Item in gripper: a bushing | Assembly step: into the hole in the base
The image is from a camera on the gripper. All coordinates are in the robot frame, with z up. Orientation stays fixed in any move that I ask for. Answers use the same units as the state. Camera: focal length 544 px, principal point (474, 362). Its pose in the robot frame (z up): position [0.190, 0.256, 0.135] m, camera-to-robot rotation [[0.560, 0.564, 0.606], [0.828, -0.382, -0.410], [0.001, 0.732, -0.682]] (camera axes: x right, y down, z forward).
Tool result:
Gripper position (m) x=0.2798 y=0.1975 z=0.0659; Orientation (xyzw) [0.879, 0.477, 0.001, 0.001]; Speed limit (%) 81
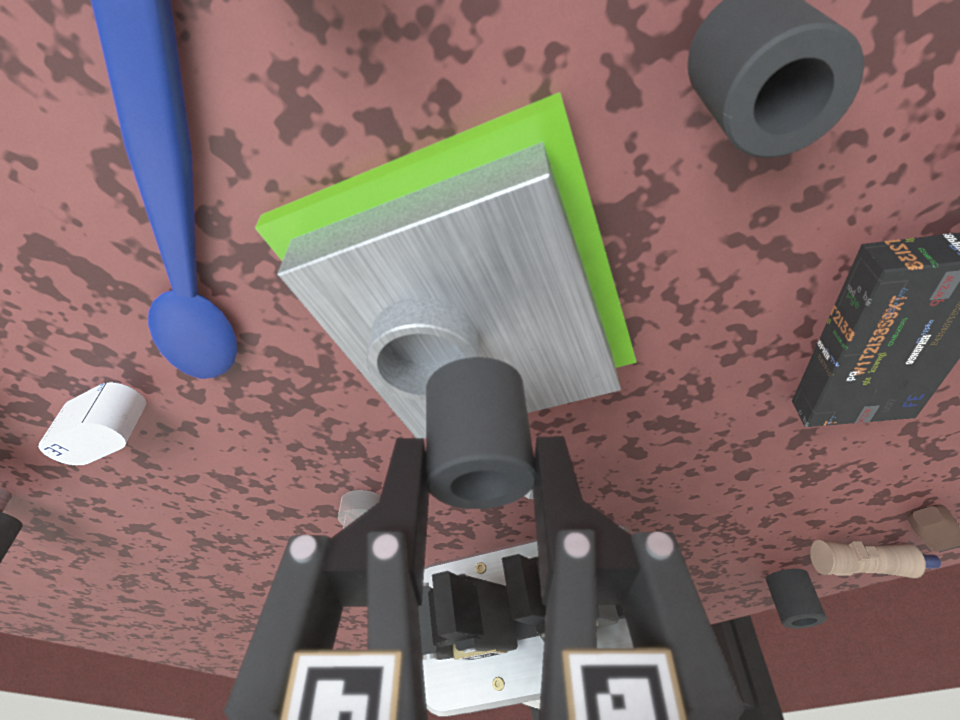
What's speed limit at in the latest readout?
81%
